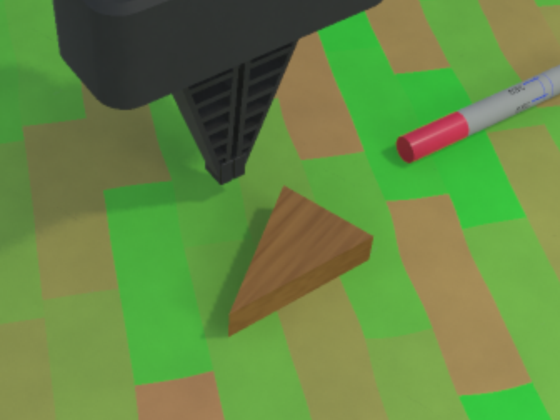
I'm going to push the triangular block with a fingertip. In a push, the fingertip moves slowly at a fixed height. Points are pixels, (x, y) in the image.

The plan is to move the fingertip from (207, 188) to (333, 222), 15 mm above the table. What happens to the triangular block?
It slides, and turns clockwise by about 50° (seen from above).
